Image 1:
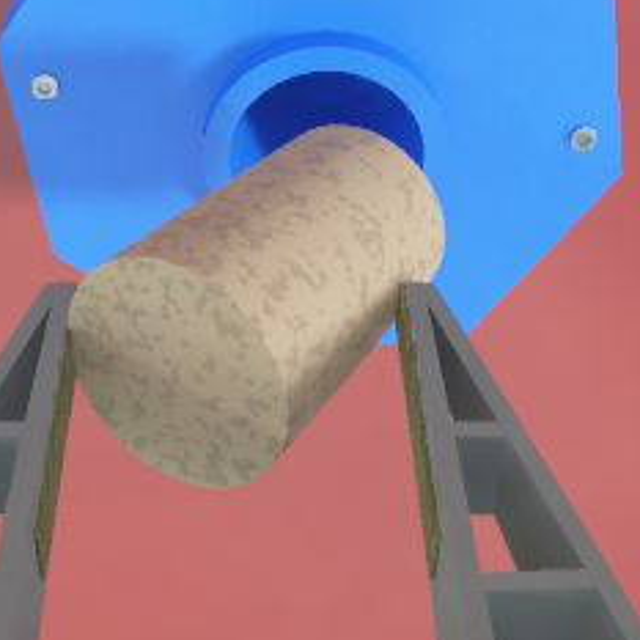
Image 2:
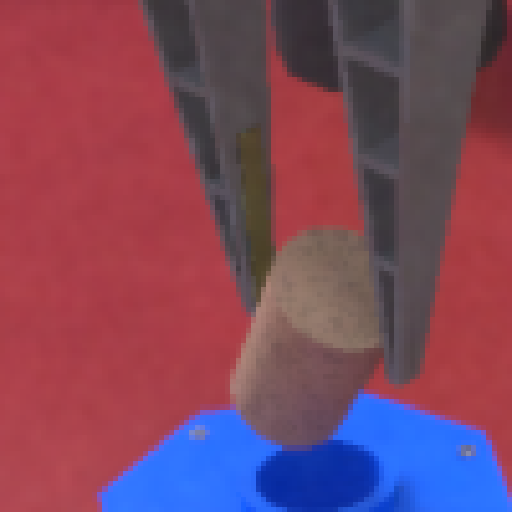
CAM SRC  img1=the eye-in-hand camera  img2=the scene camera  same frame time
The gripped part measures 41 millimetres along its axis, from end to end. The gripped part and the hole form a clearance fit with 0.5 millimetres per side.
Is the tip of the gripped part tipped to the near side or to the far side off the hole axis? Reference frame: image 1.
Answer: Far side
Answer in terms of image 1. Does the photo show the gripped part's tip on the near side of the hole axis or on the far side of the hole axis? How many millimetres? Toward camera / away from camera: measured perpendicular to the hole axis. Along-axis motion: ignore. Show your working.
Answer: Image 1: tip at (355, 216), hole at (326, 158)
Image 2: tip at (288, 396), hole at (318, 476)
Let g be the gap along the axis, d the offset away from image 1's camera, and s the offset to the right in image 1
s ≈ 3.1 mm
In image 1 it looks 7.7 mm out along the axis: 0.5 g + 0.86 d - 0.01 s = 7.7
In image 2 it looks 17.2 mm out along the axis: 0.83 g + 0.42 d + 0.37 s = 17.2
Solving: g = 21.0 mm, d = -3.2 mm
So: Near side, 3.2 mm
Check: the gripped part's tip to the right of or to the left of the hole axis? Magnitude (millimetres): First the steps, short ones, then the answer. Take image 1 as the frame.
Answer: Tip at (355, 216), hole at (326, 158)
Gap along the axis ≈ 21.1 mm
Pushed straight in, it lands at (346, 135)
Its miss has a component of 21.8 px right
Scale that way ≈ 7.11 px/mm
Offset = 21.8 / 7.11 = 3.1 mm
So: Right, 3.1 mm
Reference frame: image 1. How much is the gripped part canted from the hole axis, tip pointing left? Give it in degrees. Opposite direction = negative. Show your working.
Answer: Tip at (355, 216)
30 mm back along its center line: (229, 326)
If it were straight, that would be at (372, 362)
The difference has a component of 138.8 px left
At about 8.99 px/mm, that's 138.8 / 8.99 = 15.4 mm
Its back end leans asin(15.4 / 30) = 31° that way, so its tip points right
So: -31
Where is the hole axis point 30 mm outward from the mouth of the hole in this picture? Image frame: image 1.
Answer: (337, 280)
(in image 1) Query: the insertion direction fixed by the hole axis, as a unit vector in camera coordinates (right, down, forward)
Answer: [0.00, -0.55, 0.83]
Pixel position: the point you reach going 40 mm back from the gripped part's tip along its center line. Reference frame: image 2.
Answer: (339, 291)
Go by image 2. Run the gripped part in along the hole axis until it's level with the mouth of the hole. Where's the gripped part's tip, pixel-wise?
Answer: (297, 479)
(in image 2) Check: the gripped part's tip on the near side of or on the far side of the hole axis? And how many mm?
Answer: Near side, 0.4 mm
